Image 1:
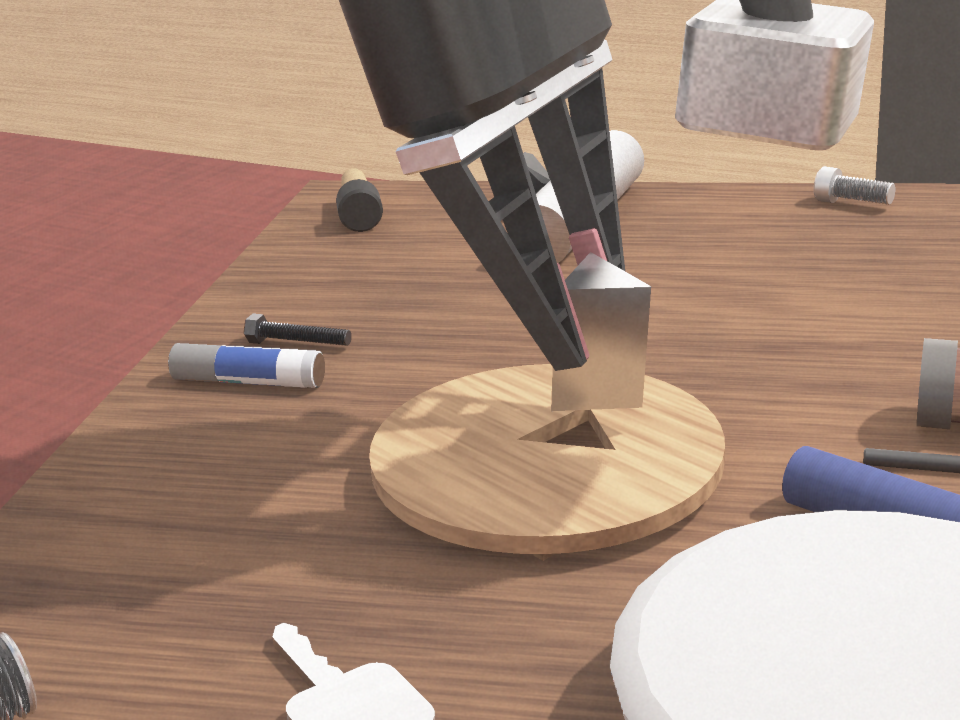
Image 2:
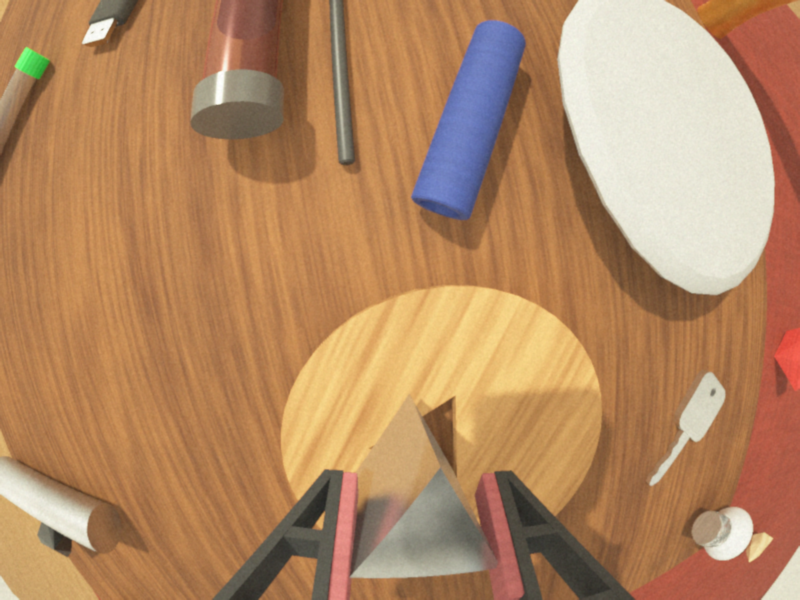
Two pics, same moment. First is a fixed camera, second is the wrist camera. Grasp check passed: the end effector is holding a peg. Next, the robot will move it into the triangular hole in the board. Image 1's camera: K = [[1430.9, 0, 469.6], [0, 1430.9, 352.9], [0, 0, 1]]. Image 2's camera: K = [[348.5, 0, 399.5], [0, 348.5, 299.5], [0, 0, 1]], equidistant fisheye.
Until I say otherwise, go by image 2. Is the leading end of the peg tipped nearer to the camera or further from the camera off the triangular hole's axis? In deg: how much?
Further, 4.7°

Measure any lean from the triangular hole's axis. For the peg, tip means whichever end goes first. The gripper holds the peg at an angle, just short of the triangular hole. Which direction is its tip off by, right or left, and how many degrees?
Left, 3.6 degrees

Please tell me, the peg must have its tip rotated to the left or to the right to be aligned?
To the right.

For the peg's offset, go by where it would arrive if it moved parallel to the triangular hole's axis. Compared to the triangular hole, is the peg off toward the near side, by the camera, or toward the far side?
Toward the near side, 4 mm.

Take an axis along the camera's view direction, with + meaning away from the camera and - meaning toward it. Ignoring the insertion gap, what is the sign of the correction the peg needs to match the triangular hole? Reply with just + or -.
+

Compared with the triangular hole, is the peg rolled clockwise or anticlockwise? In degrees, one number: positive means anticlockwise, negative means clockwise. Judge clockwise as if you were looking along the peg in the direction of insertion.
23.2

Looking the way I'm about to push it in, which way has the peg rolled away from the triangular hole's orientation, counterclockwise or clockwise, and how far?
Counterclockwise, 23.2°.
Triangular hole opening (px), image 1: [573, 430]
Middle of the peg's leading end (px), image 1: [592, 395]
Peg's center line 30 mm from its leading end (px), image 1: [598, 286]
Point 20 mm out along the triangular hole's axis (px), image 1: [570, 357]
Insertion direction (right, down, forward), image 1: [0.06, 0.90, 0.42]
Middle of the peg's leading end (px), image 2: [406, 448]
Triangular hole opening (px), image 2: [427, 443]
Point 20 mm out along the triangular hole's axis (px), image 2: [438, 493]
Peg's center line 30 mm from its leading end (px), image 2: [428, 533]
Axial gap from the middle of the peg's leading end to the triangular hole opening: 7 mm
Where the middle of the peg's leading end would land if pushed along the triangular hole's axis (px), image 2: [404, 432]
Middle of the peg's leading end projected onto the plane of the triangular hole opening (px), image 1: [593, 422]
